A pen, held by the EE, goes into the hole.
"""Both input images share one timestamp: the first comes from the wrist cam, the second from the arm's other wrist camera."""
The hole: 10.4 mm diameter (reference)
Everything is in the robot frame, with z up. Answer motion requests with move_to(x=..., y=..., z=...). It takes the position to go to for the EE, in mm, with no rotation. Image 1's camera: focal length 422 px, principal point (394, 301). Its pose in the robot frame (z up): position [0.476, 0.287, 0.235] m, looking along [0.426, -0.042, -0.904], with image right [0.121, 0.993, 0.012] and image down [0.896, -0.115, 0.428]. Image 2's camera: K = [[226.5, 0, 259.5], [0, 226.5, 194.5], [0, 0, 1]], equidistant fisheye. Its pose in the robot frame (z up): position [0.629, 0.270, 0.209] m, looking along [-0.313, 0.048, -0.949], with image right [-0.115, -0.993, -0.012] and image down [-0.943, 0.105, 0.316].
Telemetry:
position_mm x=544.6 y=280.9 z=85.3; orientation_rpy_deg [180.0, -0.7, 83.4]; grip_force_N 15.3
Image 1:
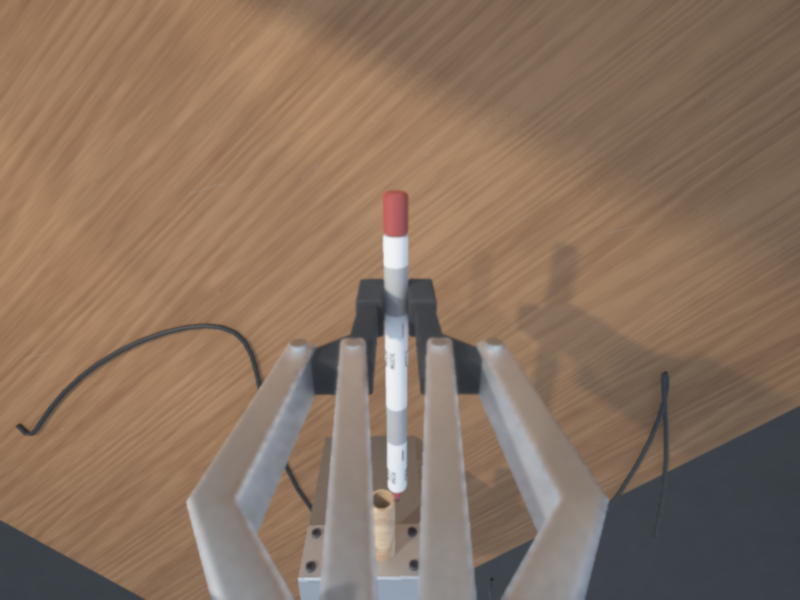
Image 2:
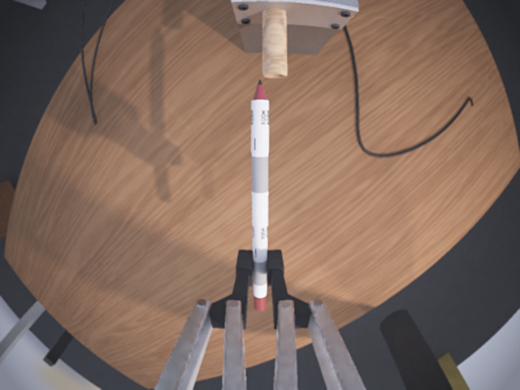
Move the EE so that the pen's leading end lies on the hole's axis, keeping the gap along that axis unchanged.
move_to(x=543.7, y=273.3, z=81.9)
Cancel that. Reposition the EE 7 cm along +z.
move_to(x=544.6, y=280.9, z=155.3)
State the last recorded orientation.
[180.0, -0.7, 83.4]
